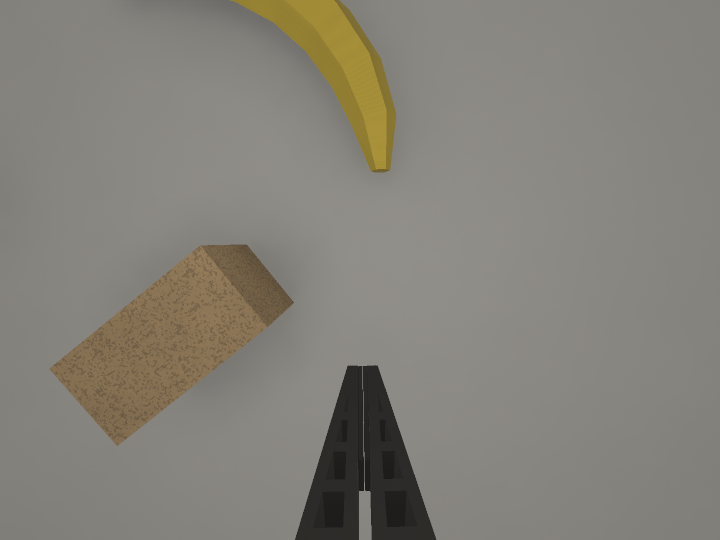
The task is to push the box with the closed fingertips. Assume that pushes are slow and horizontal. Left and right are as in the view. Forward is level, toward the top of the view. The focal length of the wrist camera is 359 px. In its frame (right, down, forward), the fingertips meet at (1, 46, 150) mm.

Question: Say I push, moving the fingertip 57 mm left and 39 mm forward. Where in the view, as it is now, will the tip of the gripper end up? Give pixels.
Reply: (222, 286)

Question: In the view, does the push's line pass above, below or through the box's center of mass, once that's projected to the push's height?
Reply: Above it

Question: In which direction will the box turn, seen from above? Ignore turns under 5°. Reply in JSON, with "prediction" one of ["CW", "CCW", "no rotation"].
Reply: {"prediction": "CCW"}
